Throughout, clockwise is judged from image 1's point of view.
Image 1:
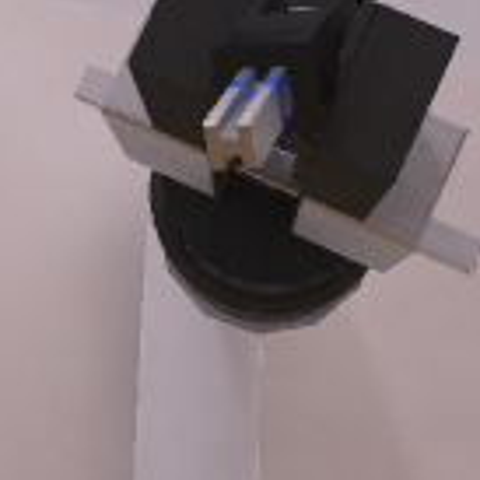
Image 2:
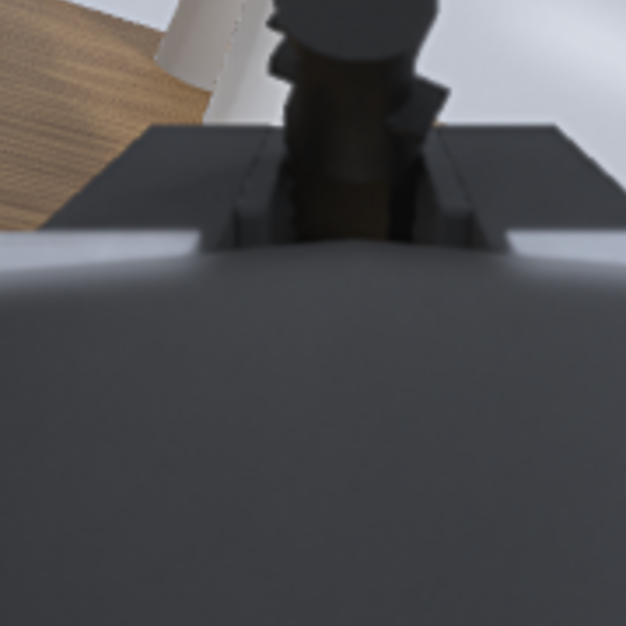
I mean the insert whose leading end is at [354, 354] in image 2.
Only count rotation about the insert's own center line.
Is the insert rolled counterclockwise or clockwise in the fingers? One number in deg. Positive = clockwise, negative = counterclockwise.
-29
